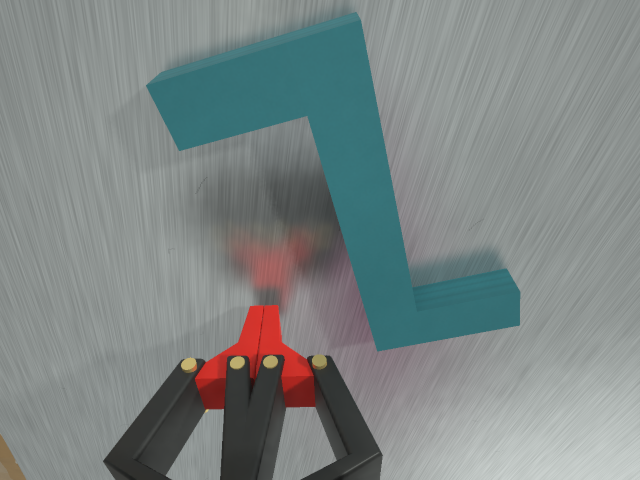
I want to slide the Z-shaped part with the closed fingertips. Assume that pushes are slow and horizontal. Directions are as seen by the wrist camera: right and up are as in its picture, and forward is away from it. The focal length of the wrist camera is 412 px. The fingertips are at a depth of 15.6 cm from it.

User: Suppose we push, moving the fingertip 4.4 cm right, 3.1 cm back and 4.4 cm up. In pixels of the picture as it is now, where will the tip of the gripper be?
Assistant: (396, 196)

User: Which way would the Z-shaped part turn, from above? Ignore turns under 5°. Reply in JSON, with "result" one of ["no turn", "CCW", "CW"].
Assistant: {"result": "CCW"}
